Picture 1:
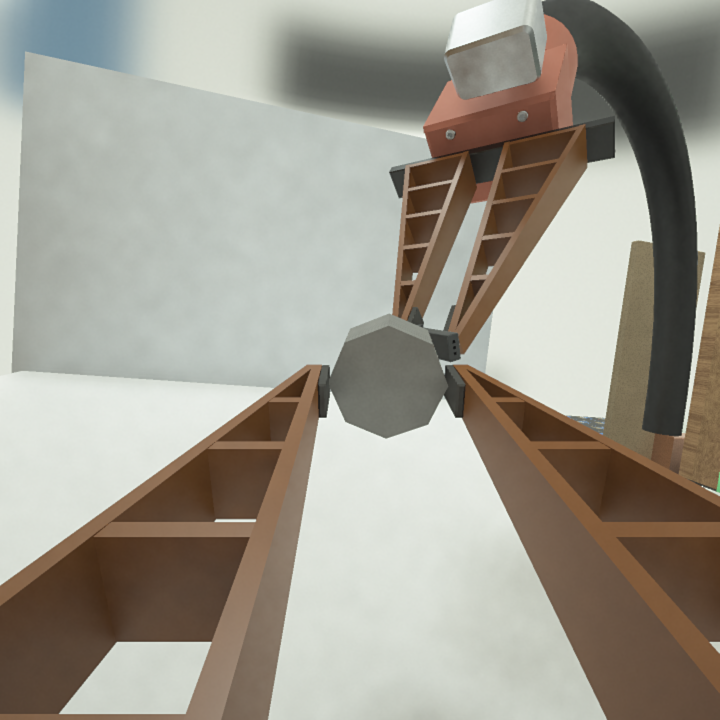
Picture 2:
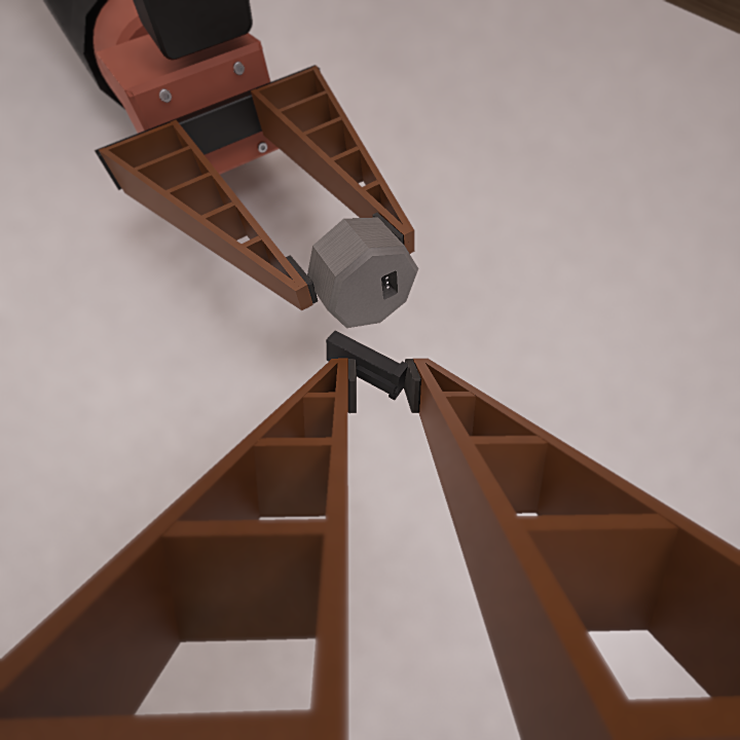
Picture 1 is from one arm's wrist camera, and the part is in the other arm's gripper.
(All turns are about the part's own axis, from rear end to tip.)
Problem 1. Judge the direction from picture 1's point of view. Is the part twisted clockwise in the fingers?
No
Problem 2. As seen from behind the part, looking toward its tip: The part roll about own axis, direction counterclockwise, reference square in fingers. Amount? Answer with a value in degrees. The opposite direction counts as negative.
-3
